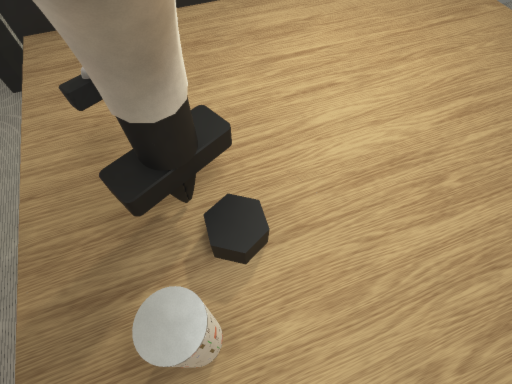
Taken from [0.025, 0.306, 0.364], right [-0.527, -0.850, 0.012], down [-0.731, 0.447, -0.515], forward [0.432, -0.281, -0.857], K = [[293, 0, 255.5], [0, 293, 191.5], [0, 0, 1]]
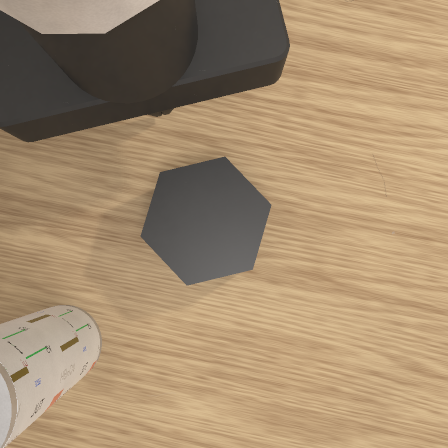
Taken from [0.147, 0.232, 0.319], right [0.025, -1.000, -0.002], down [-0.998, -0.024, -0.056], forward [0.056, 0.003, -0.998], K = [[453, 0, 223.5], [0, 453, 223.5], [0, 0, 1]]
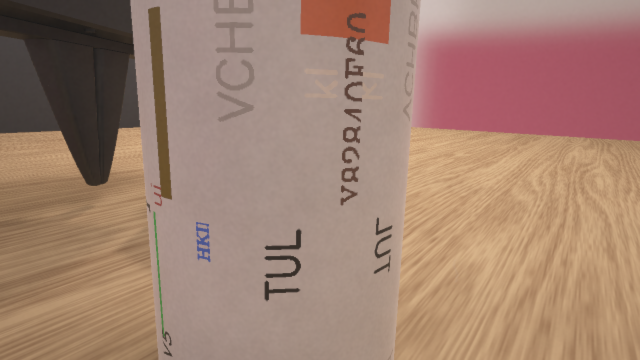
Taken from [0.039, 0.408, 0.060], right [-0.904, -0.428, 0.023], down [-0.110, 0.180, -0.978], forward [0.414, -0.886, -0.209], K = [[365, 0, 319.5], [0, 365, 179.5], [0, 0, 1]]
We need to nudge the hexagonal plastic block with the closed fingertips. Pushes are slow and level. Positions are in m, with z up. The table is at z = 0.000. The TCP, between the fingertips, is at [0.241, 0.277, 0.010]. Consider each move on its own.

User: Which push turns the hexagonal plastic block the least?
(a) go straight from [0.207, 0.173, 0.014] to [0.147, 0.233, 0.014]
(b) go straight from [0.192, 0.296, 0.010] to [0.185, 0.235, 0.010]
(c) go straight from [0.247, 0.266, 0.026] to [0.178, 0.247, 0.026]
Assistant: (c)

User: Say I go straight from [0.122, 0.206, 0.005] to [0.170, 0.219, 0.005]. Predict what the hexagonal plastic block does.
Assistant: It slides, and turns counterclockwise by about 20° (seen from above).

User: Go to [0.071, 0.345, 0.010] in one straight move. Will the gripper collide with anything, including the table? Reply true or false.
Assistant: true

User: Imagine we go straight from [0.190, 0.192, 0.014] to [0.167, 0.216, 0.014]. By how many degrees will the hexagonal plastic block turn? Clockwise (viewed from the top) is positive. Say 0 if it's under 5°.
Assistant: 17

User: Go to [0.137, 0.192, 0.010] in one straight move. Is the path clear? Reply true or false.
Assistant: false

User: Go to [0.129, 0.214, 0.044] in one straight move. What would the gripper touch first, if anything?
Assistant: The hexagonal plastic block
